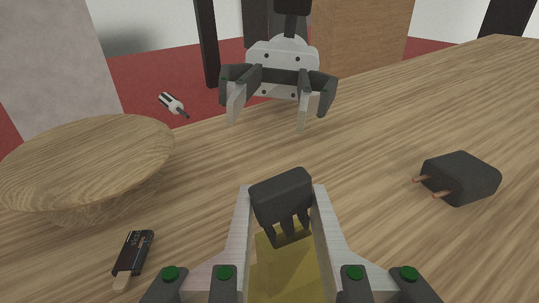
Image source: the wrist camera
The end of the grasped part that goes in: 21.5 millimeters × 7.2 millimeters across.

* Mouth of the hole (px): (290, 236)
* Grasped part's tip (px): (287, 231)
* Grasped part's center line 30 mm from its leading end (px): (280, 190)
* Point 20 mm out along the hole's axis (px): (290, 208)
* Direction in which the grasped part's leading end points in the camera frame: [0.14, 0.75, 0.65]
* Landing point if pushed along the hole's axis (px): (287, 247)
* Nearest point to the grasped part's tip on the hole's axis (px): (290, 220)
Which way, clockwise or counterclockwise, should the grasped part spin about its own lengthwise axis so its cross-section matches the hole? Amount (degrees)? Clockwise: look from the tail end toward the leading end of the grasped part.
Counterclockwise, 2°
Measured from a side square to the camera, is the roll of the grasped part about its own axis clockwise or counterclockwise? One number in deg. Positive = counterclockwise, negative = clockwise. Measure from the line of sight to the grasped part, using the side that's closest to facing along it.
18
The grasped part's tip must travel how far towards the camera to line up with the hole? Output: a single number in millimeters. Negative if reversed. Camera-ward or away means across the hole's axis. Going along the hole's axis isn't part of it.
-6.9
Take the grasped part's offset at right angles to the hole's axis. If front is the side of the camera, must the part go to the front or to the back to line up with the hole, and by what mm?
To the back, 6.9 mm.
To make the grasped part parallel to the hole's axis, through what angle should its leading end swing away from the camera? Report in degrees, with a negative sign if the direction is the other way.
-8
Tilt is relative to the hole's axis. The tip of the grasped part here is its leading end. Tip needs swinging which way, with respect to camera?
Toward the camera.
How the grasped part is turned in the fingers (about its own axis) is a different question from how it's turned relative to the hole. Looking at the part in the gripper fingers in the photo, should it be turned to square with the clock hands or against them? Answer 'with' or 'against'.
with
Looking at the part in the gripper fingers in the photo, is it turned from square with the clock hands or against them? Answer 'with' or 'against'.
against
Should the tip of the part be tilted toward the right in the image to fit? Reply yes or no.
no
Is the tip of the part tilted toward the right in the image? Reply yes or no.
yes
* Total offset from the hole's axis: 7.1 mm
